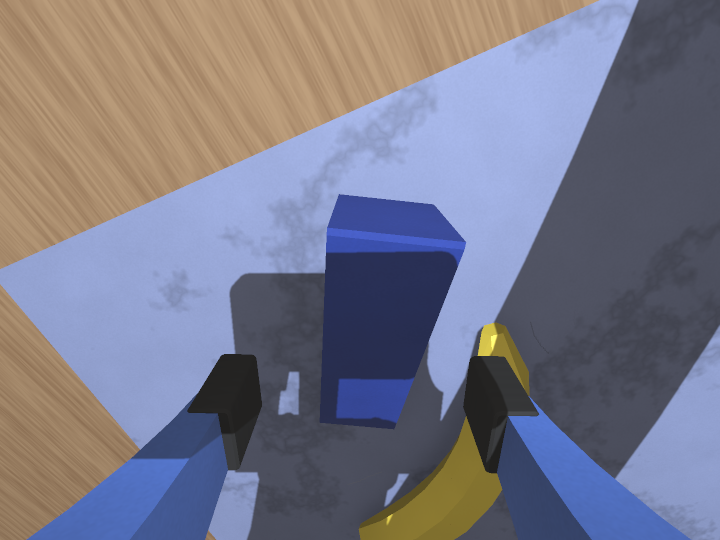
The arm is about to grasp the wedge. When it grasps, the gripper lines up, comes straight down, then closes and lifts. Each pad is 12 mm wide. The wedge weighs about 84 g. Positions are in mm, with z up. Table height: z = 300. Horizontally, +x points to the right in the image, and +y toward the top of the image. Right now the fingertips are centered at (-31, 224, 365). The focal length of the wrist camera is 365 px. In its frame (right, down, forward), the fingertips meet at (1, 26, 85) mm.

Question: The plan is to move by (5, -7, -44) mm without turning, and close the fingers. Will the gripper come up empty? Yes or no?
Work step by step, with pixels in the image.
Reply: Open fingertips: (309, 316) and (445, 317)
Their height above the table: 21 mm
Way in: clear.
The fingers overlap it by 14 mm from their tips.
Width at the pads: 36 mm
Once gripped, the pads press on it about 5° from head-on.
Weight: about 84 g
Center of mass: (375, 309), 1 mm horizontally from the middle of where it's gripped
The pads can hold that.
Answer: No

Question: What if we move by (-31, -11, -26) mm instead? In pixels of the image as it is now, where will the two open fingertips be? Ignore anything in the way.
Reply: (187, 353) and (340, 354)

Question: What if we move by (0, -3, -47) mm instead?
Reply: (295, 300) and (430, 301)

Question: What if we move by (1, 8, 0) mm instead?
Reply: (261, 351) and (475, 353)

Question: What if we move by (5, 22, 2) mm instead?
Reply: (269, 302) and (502, 304)

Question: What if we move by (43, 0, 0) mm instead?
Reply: (444, 382) and (652, 384)

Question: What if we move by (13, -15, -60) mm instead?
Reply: (336, 313) and (456, 313)
